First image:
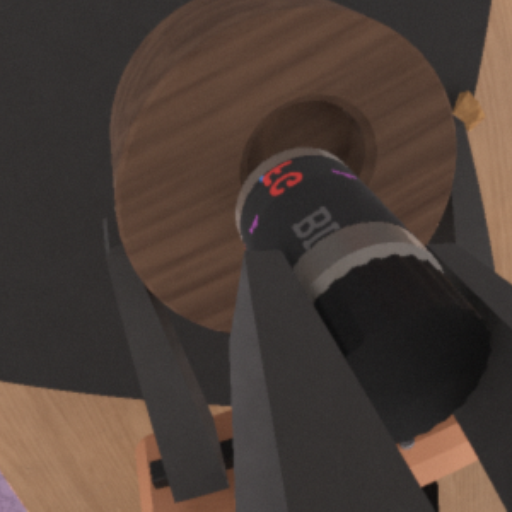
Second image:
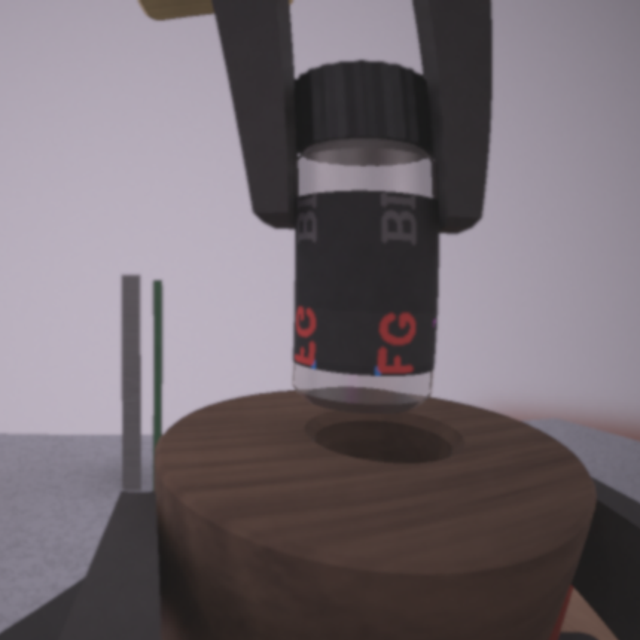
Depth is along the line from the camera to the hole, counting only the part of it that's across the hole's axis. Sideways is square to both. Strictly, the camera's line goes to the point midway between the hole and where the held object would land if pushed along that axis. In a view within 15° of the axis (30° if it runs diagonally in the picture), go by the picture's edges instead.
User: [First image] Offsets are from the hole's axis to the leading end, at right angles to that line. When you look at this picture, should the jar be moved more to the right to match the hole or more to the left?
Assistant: right
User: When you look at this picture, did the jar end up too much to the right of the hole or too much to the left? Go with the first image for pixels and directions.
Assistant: left
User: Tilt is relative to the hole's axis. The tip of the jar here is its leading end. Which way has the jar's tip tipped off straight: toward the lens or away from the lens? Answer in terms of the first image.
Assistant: Away from the lens, by 2°.
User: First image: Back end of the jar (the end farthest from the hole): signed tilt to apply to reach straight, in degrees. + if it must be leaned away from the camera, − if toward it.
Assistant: 2°
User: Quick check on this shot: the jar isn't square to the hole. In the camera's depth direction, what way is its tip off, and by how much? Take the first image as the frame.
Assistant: Away from the camera, 2°
